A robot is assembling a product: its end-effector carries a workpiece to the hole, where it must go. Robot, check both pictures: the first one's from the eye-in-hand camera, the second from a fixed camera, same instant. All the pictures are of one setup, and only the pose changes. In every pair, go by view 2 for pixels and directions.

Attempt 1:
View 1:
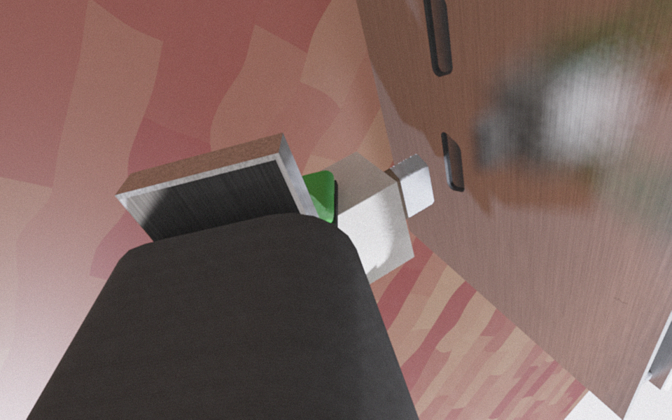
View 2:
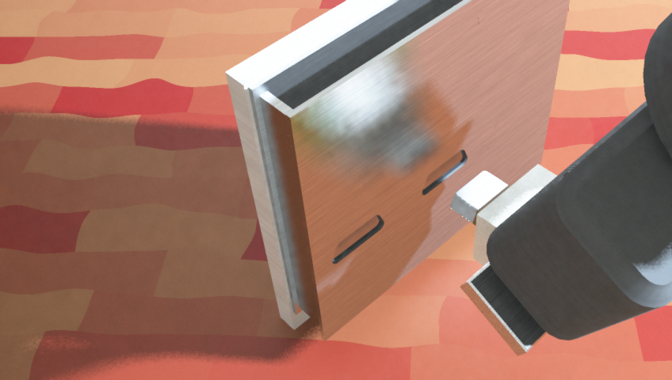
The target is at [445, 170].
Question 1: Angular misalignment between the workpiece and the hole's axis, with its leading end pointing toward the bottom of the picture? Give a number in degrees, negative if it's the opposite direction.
0

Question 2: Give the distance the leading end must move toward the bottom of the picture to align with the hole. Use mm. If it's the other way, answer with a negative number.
0.0

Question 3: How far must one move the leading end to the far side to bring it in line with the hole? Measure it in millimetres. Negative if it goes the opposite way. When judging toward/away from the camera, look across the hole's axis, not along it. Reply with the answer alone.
0.0

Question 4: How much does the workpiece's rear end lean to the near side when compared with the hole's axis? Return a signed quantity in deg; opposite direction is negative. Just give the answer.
0

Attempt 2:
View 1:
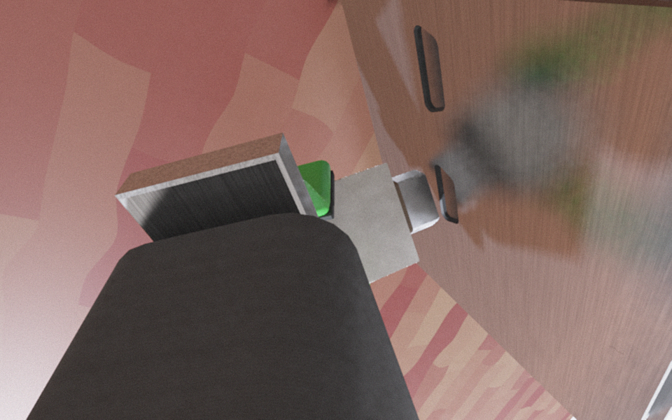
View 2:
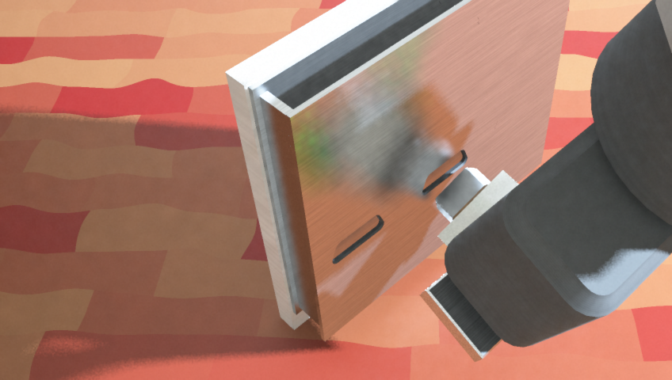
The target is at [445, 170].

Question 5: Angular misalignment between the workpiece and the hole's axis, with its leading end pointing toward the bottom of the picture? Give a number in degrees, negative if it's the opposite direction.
-9

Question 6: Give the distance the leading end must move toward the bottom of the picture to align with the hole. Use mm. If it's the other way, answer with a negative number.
-2.9

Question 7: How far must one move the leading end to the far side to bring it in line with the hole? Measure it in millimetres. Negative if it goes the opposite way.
-4.5

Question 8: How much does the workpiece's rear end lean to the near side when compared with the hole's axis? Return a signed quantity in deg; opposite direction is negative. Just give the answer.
5

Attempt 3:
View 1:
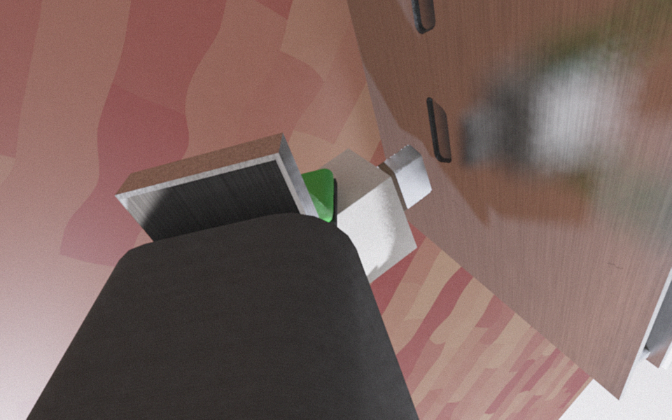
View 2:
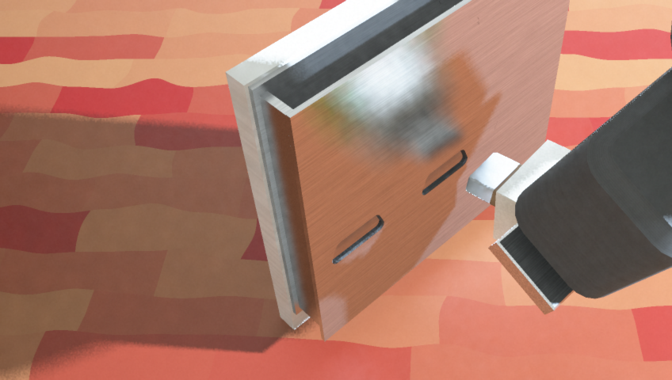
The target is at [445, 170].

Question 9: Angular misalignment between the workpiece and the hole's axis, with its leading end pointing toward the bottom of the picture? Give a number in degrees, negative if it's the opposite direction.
6

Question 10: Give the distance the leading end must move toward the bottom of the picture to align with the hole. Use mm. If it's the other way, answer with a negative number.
8.0

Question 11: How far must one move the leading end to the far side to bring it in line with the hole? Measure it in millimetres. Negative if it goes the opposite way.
-5.4

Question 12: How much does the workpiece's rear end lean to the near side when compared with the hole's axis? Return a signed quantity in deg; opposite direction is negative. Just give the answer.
-1

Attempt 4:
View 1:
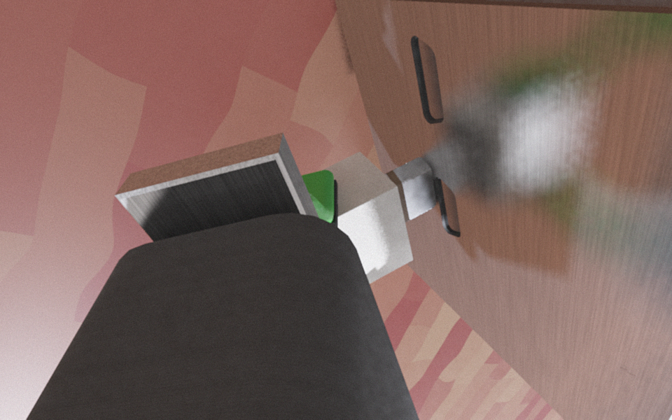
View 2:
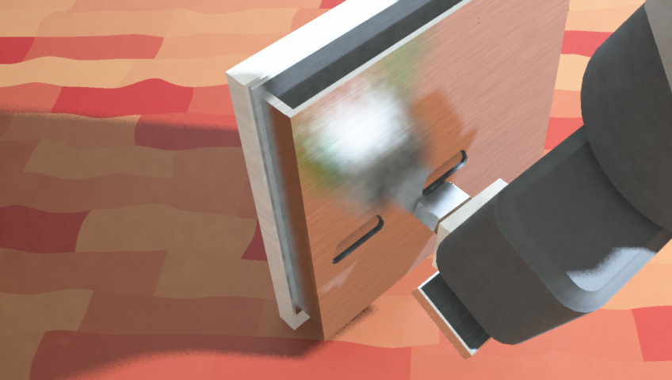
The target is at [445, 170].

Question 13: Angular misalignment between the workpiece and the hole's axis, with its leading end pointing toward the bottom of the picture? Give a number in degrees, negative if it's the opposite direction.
-2

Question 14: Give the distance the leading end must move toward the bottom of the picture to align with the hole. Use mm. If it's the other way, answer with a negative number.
-10.7

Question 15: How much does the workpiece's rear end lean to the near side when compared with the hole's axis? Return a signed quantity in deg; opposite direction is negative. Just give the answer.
-3

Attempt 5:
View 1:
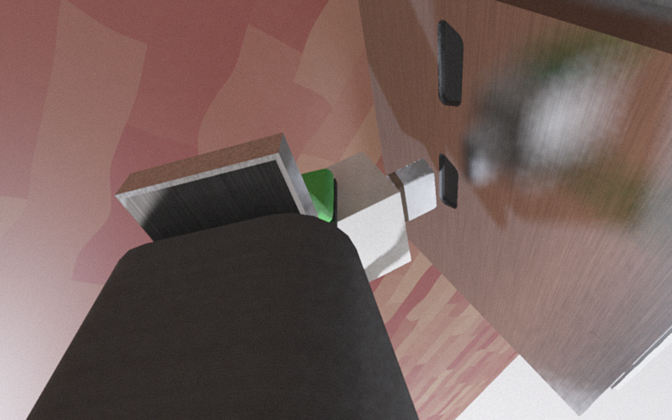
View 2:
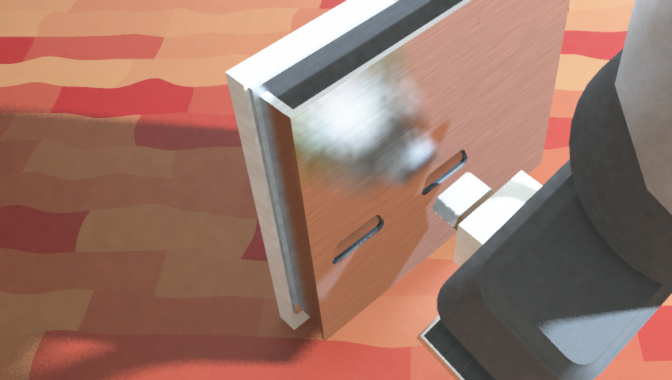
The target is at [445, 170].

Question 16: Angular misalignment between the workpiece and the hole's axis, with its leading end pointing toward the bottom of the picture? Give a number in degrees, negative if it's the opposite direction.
-3

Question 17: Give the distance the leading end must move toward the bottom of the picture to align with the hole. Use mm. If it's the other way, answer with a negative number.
-4.2

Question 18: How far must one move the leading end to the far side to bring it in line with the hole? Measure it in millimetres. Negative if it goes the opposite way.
3.9

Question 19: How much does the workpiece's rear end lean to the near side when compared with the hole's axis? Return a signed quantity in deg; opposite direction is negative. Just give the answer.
-4

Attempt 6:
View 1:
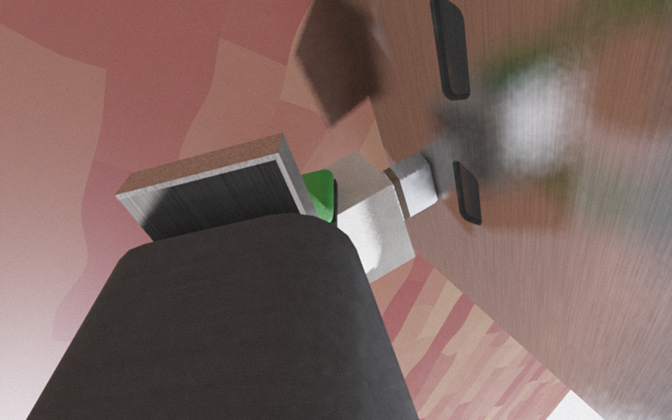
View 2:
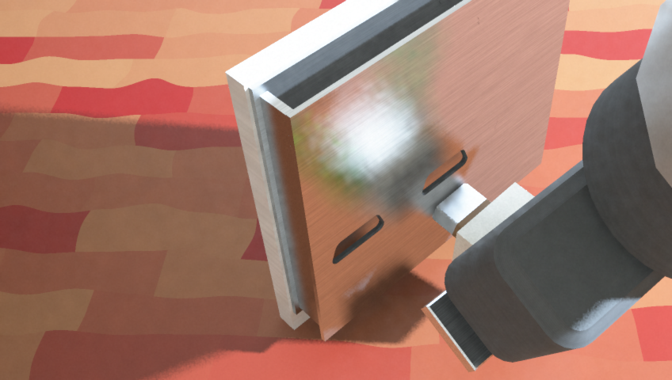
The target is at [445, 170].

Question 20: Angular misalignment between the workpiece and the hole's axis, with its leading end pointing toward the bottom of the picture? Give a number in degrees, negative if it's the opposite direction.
-3

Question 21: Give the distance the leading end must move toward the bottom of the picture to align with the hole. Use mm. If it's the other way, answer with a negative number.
-7.8

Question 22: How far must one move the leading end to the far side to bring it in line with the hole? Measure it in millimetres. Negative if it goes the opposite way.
-16.6

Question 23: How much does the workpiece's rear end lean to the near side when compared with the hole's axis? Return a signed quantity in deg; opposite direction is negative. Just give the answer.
-5
